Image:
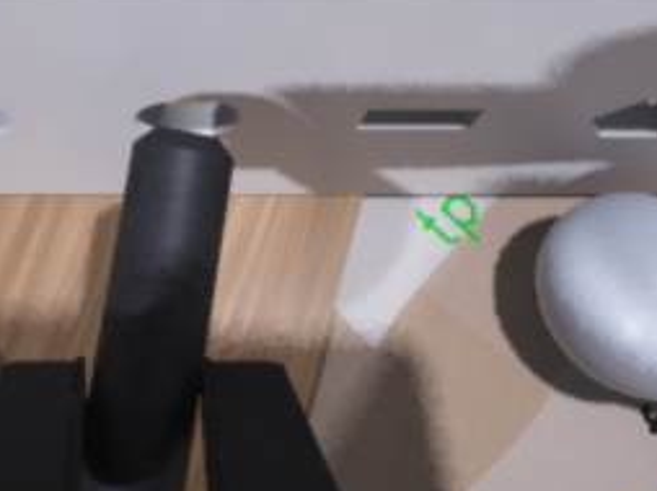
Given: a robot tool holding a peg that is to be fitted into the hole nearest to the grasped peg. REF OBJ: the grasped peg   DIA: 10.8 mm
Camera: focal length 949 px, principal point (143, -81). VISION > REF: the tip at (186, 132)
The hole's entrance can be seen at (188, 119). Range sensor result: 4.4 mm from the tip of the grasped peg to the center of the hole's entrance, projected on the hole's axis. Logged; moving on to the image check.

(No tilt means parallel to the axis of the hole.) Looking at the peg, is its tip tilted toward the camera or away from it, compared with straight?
toward

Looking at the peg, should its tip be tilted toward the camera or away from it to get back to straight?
away

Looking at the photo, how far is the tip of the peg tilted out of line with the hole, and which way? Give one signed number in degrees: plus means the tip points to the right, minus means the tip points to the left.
10.8°

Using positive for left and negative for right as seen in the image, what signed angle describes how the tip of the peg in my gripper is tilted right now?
-10.8°

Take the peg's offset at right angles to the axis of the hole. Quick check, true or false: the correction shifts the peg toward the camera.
False

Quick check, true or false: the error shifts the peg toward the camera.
True

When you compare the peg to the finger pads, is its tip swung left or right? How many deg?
right, 10.1°

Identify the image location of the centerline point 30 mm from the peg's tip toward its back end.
(136, 443)

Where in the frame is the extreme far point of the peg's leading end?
(188, 134)

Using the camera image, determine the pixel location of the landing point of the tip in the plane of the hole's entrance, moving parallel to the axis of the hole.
(185, 92)
